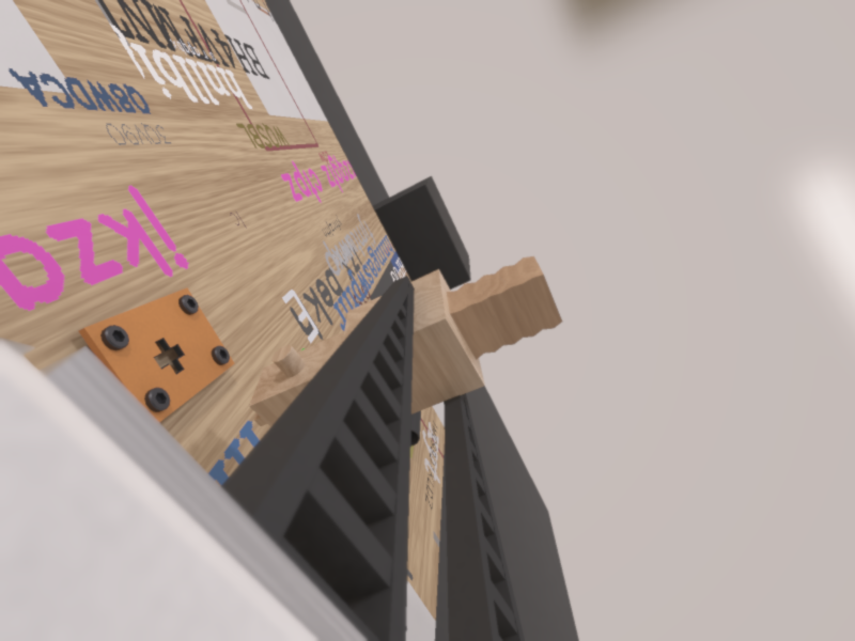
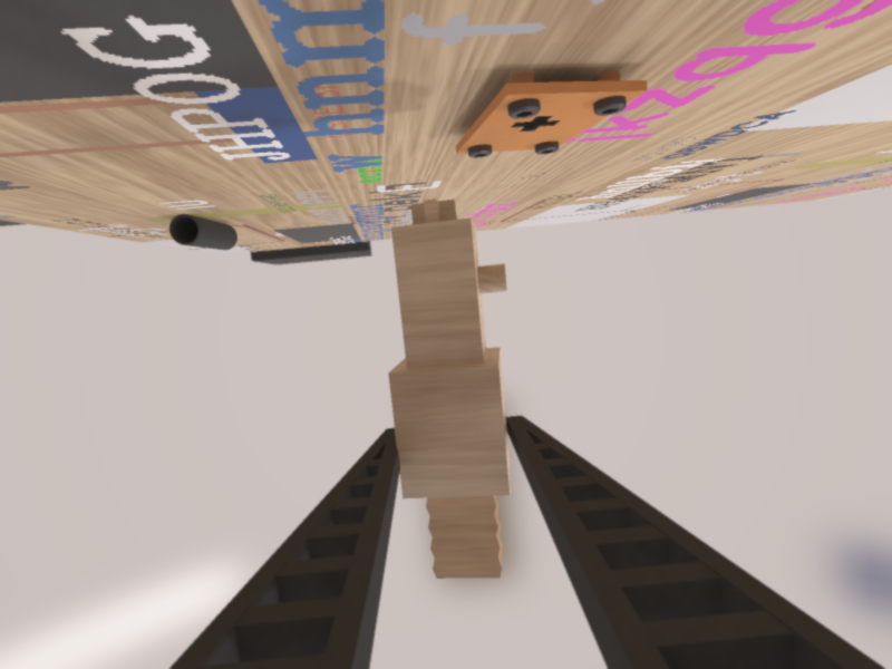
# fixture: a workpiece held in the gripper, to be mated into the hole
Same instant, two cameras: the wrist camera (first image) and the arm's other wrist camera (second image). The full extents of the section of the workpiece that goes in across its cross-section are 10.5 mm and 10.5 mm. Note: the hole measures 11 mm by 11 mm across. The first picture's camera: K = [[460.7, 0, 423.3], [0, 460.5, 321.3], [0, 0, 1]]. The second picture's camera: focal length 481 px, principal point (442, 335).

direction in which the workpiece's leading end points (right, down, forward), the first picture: [-0.89, 0.39, 0.23]
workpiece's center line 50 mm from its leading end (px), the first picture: (403, 350)
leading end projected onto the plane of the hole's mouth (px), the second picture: (426, 128)
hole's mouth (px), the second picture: (535, 124)
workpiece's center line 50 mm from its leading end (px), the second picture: (453, 406)
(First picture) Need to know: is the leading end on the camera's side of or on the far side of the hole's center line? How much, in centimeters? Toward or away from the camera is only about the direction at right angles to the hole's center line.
far side, 0.43 cm
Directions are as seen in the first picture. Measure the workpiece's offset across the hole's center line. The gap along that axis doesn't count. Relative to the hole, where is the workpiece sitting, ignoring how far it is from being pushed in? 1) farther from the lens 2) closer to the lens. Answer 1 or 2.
1
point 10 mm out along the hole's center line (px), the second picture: (538, 166)
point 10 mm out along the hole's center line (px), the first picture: (195, 343)
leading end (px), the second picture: (433, 202)
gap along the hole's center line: 1.69 cm
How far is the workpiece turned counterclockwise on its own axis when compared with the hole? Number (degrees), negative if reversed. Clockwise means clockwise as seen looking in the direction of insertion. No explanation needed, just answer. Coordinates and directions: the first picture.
19
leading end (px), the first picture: (261, 411)
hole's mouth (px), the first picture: (170, 356)
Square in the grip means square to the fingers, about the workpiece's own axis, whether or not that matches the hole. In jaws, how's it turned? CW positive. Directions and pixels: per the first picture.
-8°
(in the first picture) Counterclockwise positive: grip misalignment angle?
+8°
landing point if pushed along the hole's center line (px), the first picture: (217, 429)
